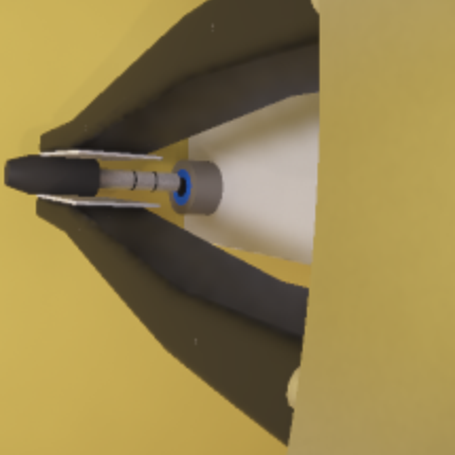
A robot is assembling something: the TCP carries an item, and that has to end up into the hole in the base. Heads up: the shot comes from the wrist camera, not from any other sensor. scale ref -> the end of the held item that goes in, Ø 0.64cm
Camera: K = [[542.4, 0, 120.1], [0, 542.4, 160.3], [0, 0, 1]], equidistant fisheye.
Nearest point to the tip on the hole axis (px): (176,186)
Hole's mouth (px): (181,187)
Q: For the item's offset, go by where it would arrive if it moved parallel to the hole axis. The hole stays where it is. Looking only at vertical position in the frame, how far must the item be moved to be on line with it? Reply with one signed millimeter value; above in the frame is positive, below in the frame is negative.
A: -1 mm
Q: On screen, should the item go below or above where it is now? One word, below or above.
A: below
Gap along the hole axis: 0.2 cm
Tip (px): (177,182)
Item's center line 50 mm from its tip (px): (31,174)
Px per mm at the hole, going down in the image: 3.0
